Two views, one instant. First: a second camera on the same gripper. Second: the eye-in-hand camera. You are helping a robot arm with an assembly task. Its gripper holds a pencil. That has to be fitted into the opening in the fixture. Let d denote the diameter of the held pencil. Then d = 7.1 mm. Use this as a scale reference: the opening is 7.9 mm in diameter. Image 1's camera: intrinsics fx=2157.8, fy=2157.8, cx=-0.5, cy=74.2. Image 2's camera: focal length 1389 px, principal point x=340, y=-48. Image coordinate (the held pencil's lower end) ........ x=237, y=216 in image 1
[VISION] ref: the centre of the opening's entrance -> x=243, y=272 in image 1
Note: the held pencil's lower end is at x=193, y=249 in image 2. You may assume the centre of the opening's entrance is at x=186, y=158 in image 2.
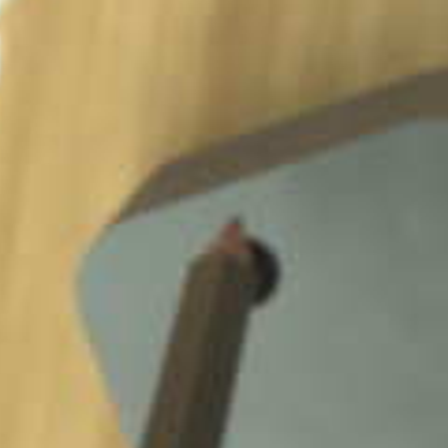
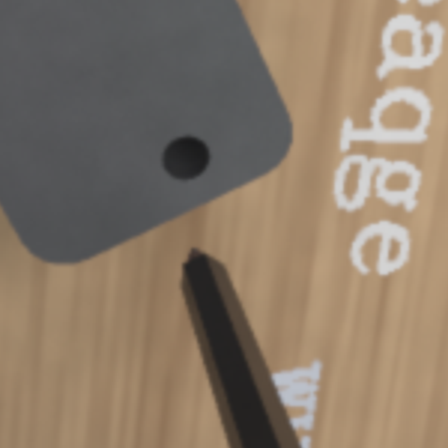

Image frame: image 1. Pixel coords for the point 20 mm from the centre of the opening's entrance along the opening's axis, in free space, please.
x=217, y=323
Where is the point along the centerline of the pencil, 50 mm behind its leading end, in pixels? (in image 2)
x=234, y=364
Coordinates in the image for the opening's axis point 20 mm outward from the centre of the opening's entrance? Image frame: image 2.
x=203, y=216
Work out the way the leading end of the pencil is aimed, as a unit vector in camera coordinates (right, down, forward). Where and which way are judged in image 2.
[-0.20, -0.07, 0.98]
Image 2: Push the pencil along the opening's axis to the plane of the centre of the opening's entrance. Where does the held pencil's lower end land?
x=182, y=208
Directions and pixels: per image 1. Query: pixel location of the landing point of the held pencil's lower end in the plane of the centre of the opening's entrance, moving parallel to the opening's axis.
x=253, y=187
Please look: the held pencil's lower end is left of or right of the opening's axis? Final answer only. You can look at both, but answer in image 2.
Left
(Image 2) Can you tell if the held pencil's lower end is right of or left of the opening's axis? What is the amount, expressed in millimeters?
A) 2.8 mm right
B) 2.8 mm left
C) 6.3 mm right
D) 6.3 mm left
B
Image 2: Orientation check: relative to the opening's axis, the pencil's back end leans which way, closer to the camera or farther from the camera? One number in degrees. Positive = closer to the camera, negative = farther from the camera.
+13
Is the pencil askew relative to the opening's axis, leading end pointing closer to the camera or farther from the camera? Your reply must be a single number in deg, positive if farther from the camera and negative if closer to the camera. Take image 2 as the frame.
+13
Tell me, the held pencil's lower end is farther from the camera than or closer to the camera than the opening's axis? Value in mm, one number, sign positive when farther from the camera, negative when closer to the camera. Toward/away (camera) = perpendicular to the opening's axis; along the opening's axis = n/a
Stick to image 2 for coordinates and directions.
+8.7
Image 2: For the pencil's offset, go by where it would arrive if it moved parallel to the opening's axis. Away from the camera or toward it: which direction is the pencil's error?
Away from the camera.
